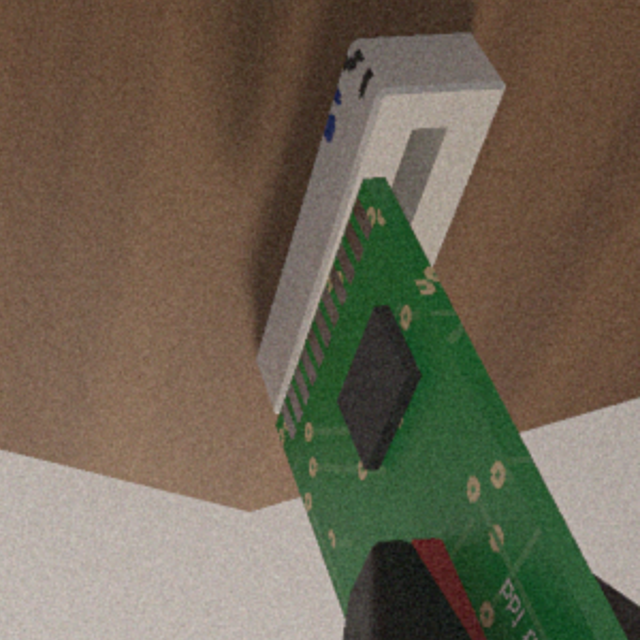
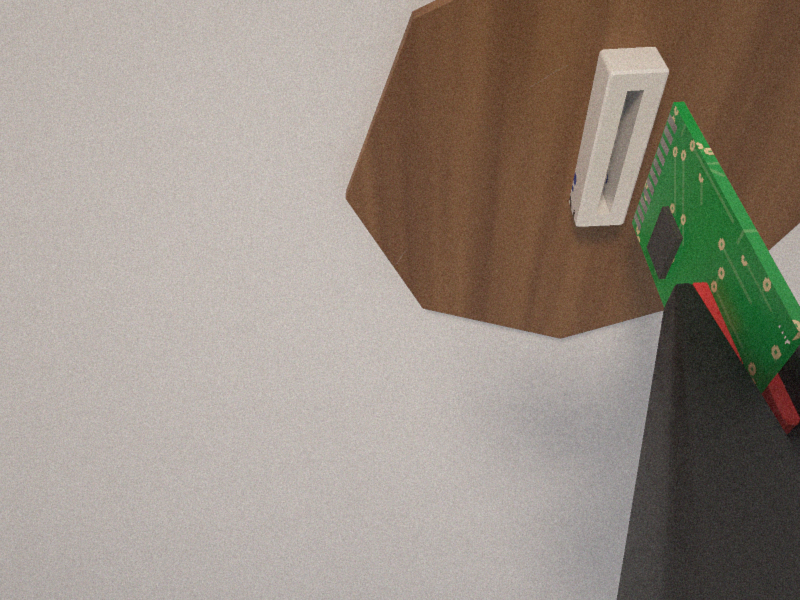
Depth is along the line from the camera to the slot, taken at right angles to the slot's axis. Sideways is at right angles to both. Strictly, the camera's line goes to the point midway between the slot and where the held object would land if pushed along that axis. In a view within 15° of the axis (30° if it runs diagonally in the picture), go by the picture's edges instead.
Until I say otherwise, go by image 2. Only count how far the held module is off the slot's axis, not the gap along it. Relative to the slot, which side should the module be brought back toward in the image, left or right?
Left
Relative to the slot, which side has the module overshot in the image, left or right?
Right
